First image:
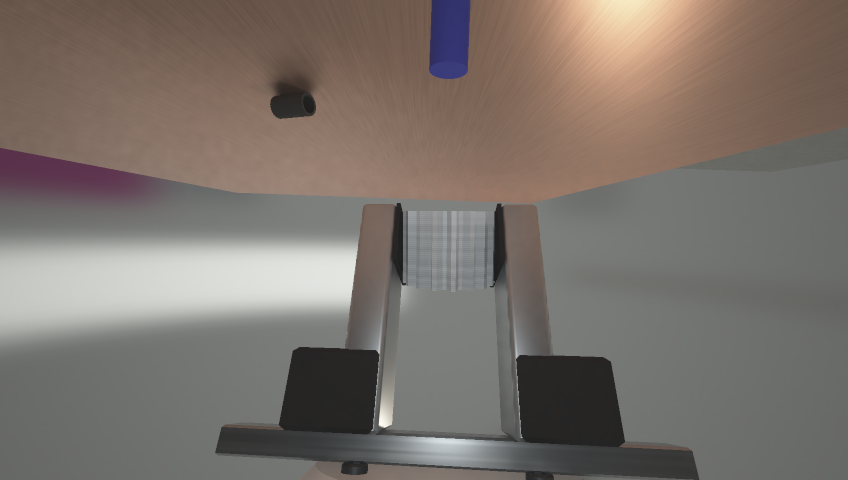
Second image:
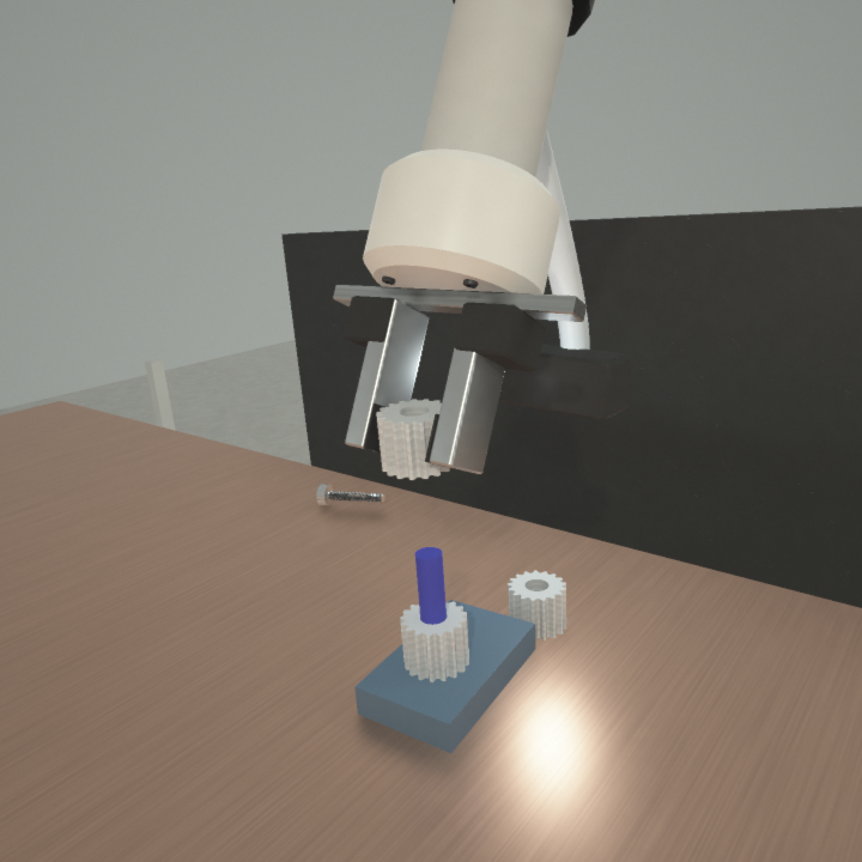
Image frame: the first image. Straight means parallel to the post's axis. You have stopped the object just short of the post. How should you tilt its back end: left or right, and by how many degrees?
Left, 2°

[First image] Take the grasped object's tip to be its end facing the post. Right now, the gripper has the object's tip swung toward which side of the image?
Left

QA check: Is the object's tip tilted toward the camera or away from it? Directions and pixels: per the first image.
The tip is tilted 3° toward the camera.

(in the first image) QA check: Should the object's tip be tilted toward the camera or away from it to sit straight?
The tip should be tilted 3° away from the camera.

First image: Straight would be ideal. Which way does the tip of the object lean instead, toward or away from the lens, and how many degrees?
Toward the lens, 3°

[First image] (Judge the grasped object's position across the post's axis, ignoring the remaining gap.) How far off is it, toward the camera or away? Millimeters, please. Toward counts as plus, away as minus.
-4 mm

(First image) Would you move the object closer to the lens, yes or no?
Yes

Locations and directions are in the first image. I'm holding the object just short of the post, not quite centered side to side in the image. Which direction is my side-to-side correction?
Leftward.

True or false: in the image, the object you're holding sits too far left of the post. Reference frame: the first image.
False

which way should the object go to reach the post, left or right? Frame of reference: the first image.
left
